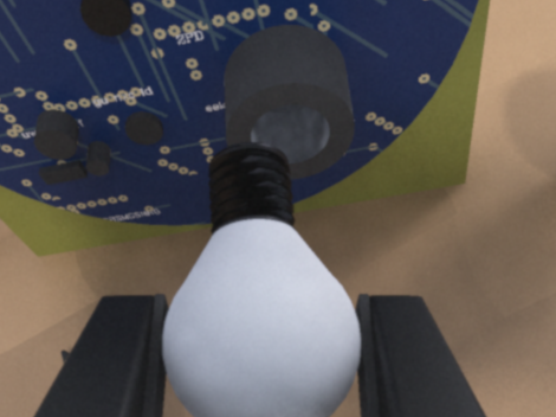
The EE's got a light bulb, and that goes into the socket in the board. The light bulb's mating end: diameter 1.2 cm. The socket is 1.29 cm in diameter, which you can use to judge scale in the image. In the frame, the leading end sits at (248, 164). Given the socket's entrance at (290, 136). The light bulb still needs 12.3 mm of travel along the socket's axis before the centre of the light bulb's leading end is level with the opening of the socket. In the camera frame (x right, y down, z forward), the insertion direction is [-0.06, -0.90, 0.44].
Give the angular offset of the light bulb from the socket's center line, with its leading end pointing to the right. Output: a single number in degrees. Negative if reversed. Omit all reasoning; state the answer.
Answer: -1
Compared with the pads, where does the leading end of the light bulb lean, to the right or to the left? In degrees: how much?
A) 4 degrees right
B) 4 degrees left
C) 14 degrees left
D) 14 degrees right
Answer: B
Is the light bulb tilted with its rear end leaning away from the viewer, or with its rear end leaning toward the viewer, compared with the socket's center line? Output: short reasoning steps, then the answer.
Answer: If it were straight, the light bulb would be seen about 48° from end-on
It's seen about 57° from end-on
Its rear end leans 57 - 48 = 9° away from the viewer, so its leading end points toward the viewer
Answer: away
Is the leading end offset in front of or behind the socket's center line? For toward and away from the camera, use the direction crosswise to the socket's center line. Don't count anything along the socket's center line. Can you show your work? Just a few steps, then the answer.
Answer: Leading end at (248, 164), socket at (290, 136)
Gap along the axis ≈ 12.3 mm
Pushed straight in, it lands at (245, 103)
Its miss has a component of 36.6 px toward the viewer
Scale that way ≈ 4.83 px/mm
Offset = 36.6 / 4.83 = 7.6 mm
Answer: in front
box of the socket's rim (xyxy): [251, 105, 329, 163]
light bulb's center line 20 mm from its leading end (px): (258, 293)
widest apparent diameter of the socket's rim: 79 px
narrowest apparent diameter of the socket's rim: 58 px
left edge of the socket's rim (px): (251, 139)
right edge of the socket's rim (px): (329, 132)
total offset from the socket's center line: 10.1 mm
